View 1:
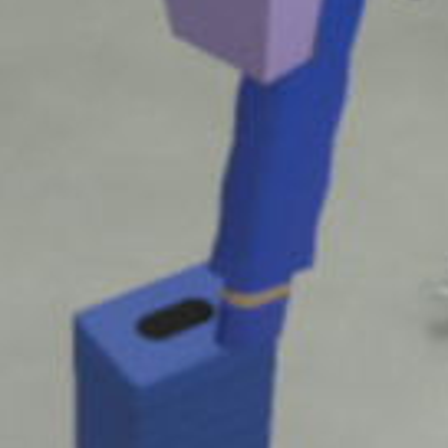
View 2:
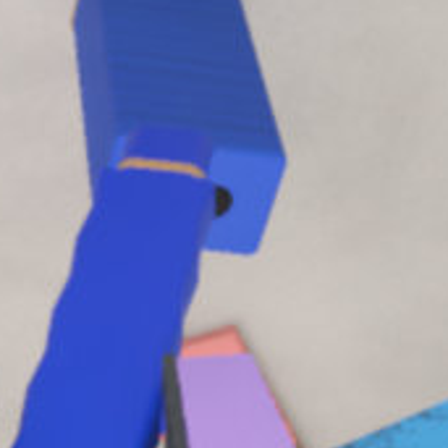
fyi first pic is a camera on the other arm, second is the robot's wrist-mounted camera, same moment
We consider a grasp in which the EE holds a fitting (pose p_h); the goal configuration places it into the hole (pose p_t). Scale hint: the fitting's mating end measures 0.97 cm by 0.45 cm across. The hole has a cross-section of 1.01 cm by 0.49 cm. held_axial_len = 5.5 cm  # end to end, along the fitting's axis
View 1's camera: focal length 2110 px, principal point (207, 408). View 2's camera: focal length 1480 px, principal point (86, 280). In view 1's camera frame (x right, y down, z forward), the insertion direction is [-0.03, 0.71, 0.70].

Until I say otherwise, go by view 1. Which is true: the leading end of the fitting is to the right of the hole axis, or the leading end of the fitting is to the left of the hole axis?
right
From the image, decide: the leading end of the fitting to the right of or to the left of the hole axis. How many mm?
8.3 mm right
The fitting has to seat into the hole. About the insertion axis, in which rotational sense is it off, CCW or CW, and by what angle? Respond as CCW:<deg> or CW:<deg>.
CCW:14
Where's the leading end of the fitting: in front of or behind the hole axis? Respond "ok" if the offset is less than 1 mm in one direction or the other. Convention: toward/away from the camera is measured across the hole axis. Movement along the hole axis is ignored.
in front
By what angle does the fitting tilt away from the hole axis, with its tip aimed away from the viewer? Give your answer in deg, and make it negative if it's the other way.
-16
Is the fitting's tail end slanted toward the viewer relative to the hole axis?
no
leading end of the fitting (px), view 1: (247, 338)
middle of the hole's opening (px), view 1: (175, 318)
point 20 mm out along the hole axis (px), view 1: (179, 182)
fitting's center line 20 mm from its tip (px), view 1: (277, 176)
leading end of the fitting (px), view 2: (170, 142)
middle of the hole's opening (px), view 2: (190, 199)
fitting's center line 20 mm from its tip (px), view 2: (135, 268)
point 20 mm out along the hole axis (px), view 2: (211, 312)
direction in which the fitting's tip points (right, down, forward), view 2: [0.22, -0.70, 0.68]
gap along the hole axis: 1.5 mm
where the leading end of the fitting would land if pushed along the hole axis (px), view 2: (169, 134)
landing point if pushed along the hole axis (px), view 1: (247, 347)
